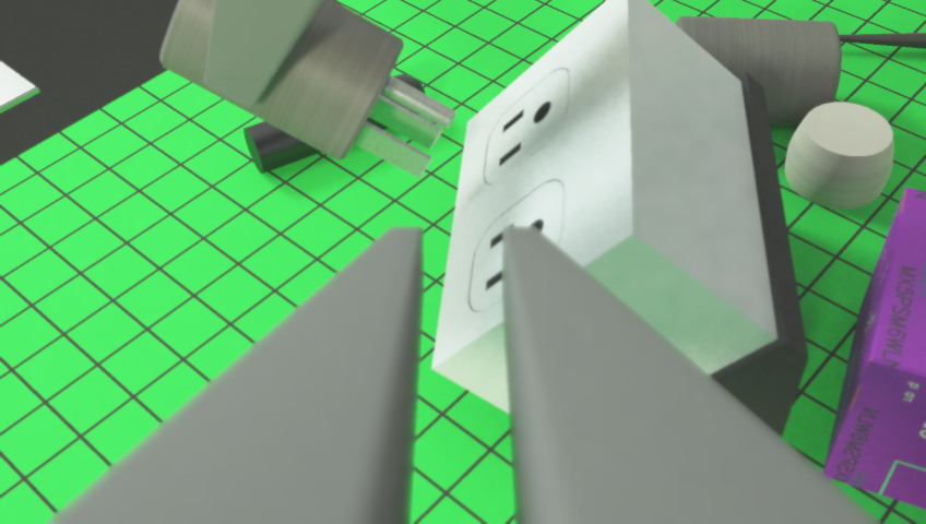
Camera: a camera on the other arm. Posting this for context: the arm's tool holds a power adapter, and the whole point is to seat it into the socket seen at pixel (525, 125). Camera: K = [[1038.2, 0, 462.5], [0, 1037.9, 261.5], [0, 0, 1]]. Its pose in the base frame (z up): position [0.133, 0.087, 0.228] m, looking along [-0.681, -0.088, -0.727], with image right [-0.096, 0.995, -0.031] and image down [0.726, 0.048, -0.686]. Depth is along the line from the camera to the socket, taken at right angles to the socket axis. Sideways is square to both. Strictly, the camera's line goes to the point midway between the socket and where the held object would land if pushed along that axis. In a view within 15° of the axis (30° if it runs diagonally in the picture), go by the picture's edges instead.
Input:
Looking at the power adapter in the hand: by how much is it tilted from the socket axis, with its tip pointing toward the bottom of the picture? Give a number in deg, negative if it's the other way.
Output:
-7

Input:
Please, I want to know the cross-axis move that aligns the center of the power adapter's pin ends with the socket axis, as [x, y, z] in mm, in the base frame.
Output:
[-9.4, 7.2, 8.1]

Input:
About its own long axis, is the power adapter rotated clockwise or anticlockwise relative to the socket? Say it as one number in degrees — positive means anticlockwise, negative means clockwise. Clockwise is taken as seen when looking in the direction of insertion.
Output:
4

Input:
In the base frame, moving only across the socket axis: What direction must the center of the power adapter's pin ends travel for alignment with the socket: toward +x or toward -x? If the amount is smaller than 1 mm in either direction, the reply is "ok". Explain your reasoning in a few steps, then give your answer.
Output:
Move toward the bottom of the picture ≈ -14.3 mm, along [0.56, -0.55, -0.62]
Move away from the viewer ≈ 1.6 mm, along [-0.83, -0.38, -0.42]
x: -14.3 × 0.56 + 1.6 × -0.83 = -9.3 mm
Answer: -x

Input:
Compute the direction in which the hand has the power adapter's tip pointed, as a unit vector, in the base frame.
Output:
[0.13, 0.88, -0.46]

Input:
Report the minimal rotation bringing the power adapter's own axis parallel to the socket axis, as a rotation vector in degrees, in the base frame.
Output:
[-14, 5, 6]

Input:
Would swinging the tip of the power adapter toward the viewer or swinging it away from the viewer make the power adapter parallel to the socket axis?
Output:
Away

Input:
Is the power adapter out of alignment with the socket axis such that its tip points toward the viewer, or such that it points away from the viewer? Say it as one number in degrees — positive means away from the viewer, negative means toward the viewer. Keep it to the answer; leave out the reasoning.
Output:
-14
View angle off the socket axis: 67°
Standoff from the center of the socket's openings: 16.6 mm
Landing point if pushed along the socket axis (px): (493, 175)
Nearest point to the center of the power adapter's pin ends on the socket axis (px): (474, 87)
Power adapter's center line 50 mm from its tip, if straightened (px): (263, 13)
